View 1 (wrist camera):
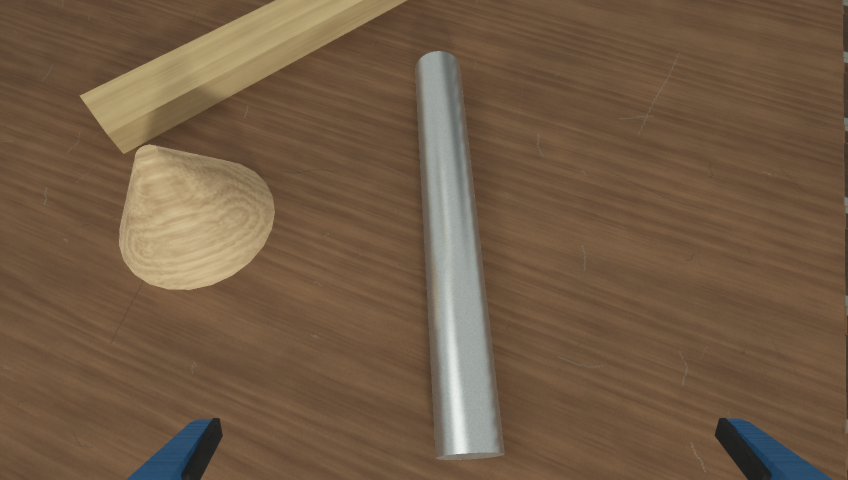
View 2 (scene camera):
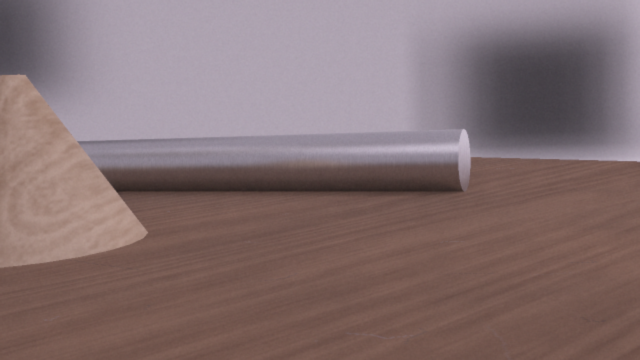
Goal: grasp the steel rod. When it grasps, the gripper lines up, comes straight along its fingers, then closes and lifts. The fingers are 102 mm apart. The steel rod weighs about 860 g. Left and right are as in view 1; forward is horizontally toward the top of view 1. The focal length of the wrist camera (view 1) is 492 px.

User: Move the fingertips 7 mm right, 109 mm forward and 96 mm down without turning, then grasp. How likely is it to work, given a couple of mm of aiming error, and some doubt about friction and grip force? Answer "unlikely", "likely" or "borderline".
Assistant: likely

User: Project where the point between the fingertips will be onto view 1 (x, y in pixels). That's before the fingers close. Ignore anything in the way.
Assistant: (456, 217)

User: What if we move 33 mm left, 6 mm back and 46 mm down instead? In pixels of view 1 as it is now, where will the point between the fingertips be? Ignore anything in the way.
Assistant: (340, 471)

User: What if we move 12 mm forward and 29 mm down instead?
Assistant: (458, 394)

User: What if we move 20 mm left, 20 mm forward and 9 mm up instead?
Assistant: (375, 320)

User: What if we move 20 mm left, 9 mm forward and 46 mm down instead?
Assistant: (386, 417)
